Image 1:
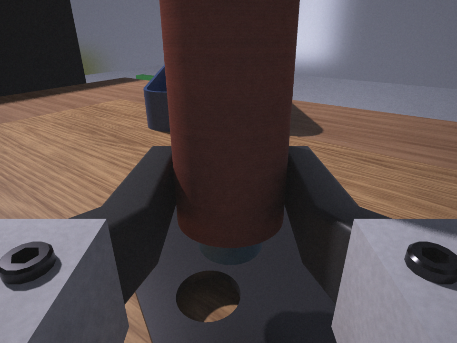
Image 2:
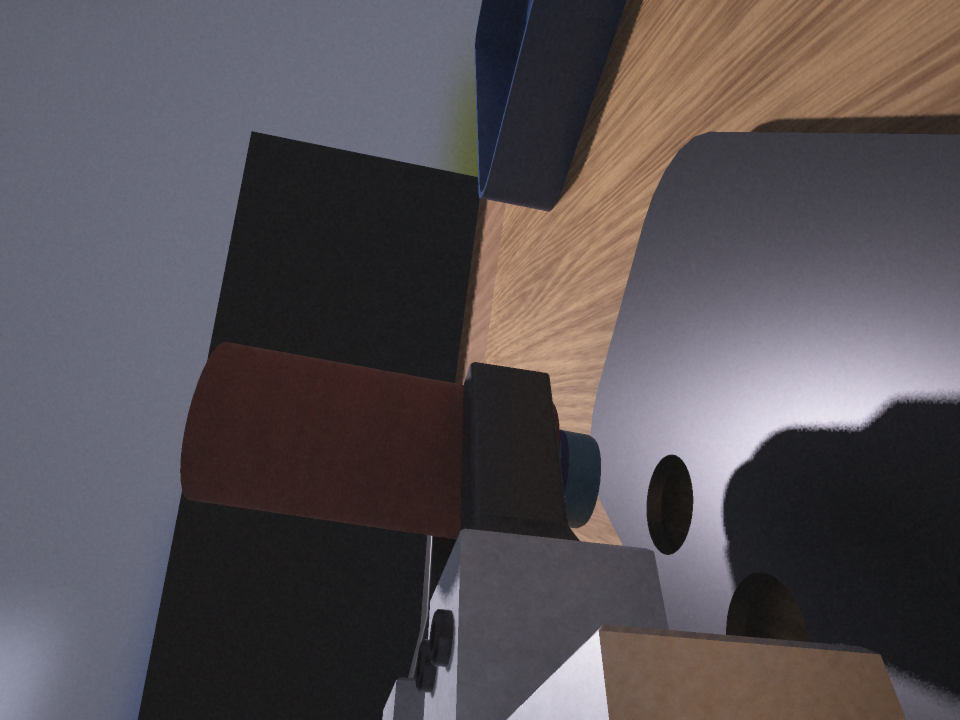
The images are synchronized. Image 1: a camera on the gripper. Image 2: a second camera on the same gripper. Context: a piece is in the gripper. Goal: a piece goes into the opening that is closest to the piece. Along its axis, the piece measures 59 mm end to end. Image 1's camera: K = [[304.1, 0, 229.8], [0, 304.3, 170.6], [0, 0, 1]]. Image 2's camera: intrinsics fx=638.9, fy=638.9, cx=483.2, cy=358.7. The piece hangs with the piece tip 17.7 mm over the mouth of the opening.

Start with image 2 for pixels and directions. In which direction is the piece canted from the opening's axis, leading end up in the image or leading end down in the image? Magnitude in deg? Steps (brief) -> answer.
Leading end at (585, 481)
50 mm back along its center line: (273, 430)
If it were straight, that would be at (269, 441)
The difference has a component of 12.3 px up in the image
At about 6.7 px/mm, that's 12.3 / 6.7 = 1.8 mm
Its back end leans asin(1.8 / 50) = 2° that way, so its leading end points down in the image
Final answer: Down, 2°
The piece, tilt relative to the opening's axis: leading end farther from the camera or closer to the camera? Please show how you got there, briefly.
If it were straight, the piece would be seen about 70° from end-on
It's seen about 72° from end-on
Its back end leans 72 - 70 = 2° farther from the camera, so its leading end points closer to the camera
Final answer: Closer
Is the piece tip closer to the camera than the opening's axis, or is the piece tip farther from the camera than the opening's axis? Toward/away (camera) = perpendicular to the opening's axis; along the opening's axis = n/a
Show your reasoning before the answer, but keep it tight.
Image 2: leading end at (585, 481), opening at (668, 503)
Image 1: leading end at (230, 244), opening at (208, 293)
Let g be the gap along the axis, d the offset away from image 2's camera, and s the offset downward in image 2
s ≈ -2.0 mm
In image 2 it looks 13.2 mm out along the axis: 0.89 g + 0.45 d = 13.2
In image 1 it looks 5.7 mm across the axis (right is positive): -0.79 d - 0.62 s = 5.7
Solving: g = 17.7 mm, d = -5.6 mm
Final answer: Closer
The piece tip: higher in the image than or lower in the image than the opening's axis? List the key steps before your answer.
Leading end at (585, 481), opening at (668, 503)
Gap along the axis ≈ 17.7 mm
Pushed straight in, it lands at (685, 493)
Its miss has a component of 11.8 px up in the image
Scale that way ≈ 5.92 px/mm
Offset = 11.8 / 5.92 = 2.0 mm
Final answer: Higher
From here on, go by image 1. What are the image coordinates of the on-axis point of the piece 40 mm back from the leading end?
(229, 69)
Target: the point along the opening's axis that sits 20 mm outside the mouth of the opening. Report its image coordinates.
(205, 233)
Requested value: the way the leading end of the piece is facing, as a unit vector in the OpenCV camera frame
[0.00, 0.92, 0.39]
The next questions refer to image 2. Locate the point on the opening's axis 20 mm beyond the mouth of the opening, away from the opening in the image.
(559, 490)
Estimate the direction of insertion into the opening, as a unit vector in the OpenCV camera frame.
[0.97, 0.15, 0.17]
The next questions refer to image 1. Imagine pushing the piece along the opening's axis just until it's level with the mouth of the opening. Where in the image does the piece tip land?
(230, 298)
